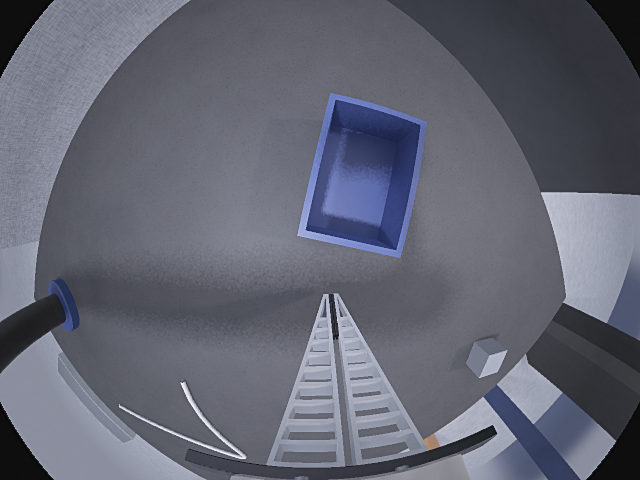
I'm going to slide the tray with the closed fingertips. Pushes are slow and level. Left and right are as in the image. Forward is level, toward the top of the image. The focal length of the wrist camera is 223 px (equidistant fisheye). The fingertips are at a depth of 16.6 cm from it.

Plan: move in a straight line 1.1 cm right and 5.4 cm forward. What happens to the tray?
It slides along with almost no turn.
